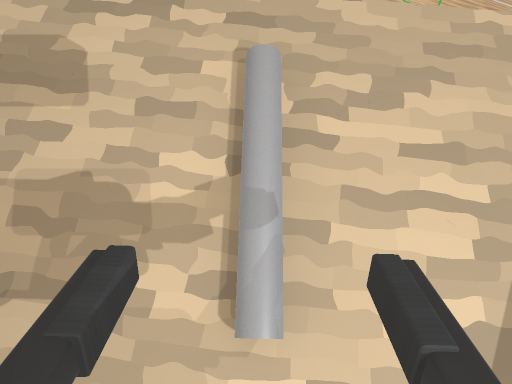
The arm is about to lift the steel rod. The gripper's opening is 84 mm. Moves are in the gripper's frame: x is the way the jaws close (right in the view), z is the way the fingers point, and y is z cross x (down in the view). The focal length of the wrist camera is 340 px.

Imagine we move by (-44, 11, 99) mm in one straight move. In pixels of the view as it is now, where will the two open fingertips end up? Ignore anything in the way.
(121, 182) and (252, 186)

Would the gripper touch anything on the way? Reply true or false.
true

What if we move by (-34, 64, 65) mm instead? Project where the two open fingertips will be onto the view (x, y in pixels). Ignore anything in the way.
(129, 284) and (265, 288)

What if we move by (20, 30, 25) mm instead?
(204, 286) and (384, 292)

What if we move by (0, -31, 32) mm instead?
(155, 155) and (358, 161)

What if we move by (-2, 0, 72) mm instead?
(177, 186) and (327, 191)

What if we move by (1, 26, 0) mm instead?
(146, 317) and (359, 324)

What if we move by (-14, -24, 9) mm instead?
(100, 192) and (334, 200)

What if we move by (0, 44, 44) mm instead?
(173, 282) and (331, 287)
